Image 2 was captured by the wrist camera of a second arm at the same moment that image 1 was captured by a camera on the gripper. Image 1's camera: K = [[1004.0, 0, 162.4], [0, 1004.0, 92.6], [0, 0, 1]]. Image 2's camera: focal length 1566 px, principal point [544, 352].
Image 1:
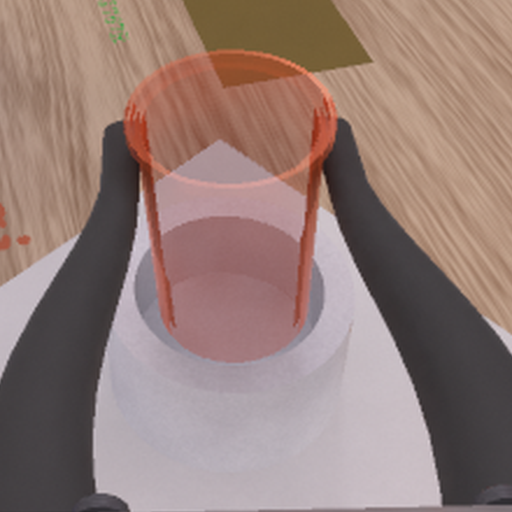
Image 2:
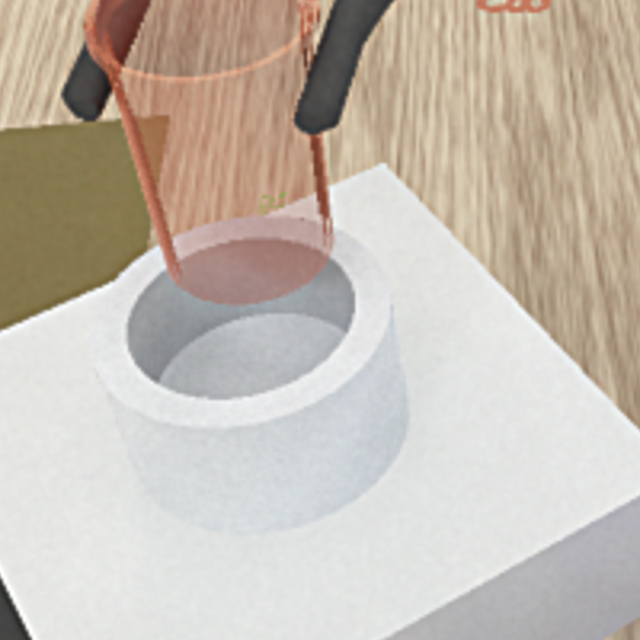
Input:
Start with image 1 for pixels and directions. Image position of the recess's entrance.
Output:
[229, 285]
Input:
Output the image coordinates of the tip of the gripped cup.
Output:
[233, 300]
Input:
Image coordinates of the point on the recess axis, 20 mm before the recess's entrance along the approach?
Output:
[232, 213]
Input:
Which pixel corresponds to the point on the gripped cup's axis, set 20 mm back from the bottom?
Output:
[231, 224]
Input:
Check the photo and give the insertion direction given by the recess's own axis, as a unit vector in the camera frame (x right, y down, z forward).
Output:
[0.01, 0.77, 0.64]
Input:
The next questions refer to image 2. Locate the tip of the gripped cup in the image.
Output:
[249, 245]
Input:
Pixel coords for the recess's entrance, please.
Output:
[241, 314]
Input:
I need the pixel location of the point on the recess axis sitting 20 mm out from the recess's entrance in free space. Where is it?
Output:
[215, 221]
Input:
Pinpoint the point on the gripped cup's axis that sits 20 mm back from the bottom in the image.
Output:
[230, 149]
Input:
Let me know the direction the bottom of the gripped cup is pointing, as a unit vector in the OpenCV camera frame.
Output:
[0.01, 0.69, 0.73]
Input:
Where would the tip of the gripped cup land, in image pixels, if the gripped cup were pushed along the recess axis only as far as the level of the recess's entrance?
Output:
[257, 276]
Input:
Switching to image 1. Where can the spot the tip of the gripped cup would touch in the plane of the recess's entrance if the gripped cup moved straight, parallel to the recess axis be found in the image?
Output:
[232, 323]
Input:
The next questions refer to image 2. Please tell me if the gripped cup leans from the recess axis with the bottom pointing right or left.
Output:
Left
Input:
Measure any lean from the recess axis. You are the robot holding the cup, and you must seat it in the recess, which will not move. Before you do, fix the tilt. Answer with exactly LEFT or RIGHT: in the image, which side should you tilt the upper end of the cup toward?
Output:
LEFT
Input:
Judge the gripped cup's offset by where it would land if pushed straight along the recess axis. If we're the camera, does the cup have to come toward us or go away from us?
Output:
toward us
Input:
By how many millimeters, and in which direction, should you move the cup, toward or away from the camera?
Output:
8.1 mm toward the camera
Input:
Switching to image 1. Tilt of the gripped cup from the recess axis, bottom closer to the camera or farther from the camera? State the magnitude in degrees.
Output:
0°
